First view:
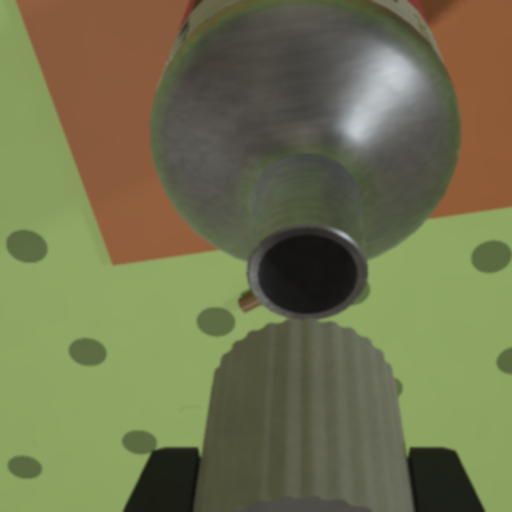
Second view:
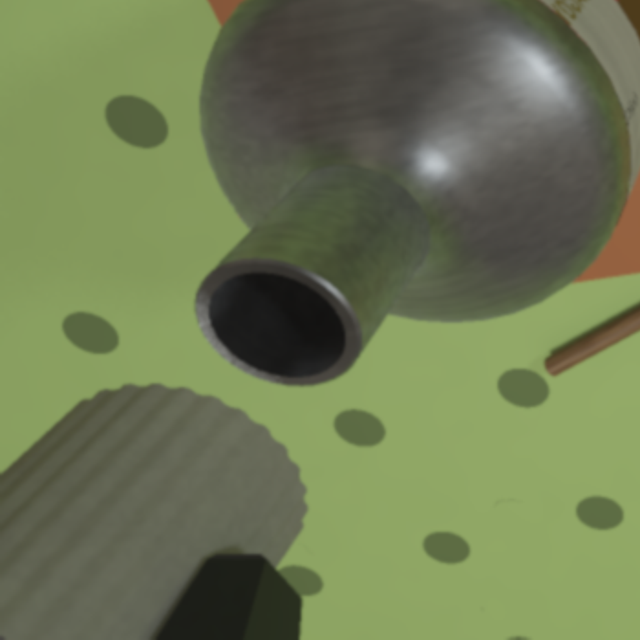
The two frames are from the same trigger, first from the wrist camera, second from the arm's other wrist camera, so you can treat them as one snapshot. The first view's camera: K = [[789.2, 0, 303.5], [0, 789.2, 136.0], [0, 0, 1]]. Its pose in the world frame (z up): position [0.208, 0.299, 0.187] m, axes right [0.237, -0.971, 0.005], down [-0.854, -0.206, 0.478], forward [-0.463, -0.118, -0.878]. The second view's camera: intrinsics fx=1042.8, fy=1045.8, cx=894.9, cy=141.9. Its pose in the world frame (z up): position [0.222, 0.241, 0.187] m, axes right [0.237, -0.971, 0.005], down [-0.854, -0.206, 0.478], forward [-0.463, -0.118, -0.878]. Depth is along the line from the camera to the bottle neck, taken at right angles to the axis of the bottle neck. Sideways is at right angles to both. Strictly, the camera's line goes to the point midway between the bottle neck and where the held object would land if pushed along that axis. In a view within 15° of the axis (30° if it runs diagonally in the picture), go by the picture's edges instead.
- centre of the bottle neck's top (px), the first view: [307, 275]
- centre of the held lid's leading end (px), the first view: [303, 392]
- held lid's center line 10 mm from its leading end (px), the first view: [303, 464]
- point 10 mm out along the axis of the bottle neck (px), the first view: [308, 330]
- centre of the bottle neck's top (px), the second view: [277, 326]
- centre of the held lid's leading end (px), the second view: [183, 481]
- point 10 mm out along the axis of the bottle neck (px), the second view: [218, 399]
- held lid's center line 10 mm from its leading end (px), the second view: [100, 577]
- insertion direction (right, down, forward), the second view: [-0.01, -0.48, 0.88]
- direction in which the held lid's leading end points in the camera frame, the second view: [0.00, -0.42, 0.91]
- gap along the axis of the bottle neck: 16.2 mm
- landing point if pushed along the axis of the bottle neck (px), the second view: [281, 354]
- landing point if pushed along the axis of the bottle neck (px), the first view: [303, 296]

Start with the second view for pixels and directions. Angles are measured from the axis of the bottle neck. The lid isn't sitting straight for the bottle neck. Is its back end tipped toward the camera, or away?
Toward

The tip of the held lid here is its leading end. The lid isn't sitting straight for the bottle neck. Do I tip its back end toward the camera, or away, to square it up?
Away

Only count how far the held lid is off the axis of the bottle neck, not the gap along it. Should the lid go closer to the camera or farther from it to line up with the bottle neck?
Closer

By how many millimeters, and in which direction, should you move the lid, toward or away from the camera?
2.9 mm toward the camera

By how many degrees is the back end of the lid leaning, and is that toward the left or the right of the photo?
3°, toward the left.

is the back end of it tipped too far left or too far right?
left

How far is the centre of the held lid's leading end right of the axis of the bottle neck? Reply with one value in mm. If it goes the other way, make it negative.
1.9

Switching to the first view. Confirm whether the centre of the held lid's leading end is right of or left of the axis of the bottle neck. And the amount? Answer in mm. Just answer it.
left, 0.6 mm
